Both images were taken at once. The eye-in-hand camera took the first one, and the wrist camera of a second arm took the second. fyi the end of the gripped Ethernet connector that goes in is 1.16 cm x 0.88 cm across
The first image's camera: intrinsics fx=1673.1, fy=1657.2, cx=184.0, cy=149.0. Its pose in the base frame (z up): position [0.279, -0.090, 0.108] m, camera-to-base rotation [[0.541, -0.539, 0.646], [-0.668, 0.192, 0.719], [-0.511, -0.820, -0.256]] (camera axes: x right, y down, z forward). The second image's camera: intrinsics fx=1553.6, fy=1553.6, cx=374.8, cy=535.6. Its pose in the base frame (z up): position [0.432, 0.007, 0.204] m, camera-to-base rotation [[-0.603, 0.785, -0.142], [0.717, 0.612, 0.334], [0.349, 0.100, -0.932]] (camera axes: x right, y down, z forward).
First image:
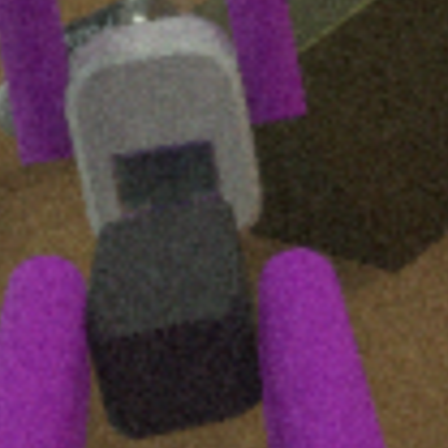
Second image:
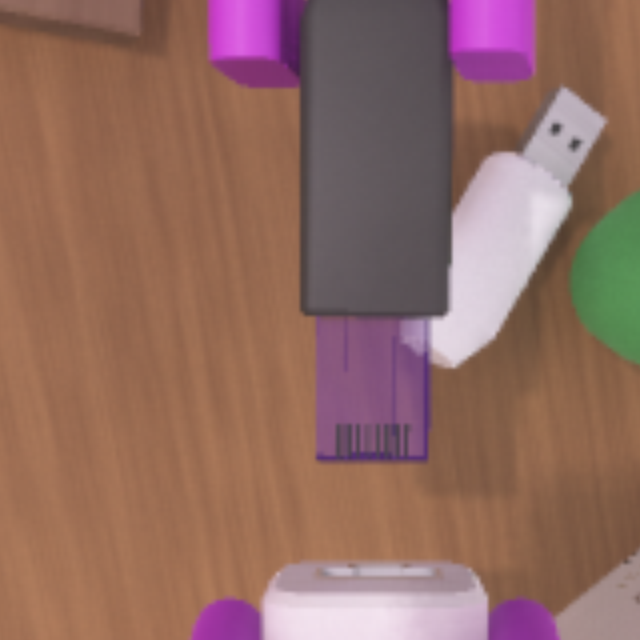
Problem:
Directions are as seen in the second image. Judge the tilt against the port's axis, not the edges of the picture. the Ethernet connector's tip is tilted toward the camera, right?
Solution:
no
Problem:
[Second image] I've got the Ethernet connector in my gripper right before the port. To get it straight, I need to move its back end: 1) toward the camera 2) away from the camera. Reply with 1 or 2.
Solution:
2
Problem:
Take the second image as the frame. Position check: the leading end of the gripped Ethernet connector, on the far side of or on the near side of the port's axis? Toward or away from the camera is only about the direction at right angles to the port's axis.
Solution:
Far side
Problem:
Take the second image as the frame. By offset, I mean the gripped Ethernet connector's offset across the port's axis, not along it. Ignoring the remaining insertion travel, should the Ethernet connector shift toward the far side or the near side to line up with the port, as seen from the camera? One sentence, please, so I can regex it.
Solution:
It should shift toward the near side.
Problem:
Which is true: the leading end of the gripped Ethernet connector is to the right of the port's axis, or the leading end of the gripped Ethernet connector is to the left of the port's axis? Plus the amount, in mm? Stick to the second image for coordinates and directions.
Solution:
1 mm left
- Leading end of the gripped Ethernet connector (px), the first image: [178, 229]
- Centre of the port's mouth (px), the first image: [166, 176]
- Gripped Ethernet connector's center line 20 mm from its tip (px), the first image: [176, 280]
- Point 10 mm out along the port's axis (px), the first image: [166, 201]
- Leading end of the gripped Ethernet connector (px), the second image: [371, 458]
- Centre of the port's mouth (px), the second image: [378, 572]
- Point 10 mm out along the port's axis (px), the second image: [378, 477]
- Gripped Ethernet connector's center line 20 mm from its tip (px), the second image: [373, 266]
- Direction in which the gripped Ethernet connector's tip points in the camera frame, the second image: [-0.01, 0.99, 0.17]
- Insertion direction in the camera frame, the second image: [0.00, 0.99, 0.11]
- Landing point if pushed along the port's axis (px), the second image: [371, 568]
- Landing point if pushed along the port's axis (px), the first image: [176, 198]
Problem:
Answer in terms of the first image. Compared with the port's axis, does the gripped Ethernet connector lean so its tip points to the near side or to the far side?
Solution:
Far side
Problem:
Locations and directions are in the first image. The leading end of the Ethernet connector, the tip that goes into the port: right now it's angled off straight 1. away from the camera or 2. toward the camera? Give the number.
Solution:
1
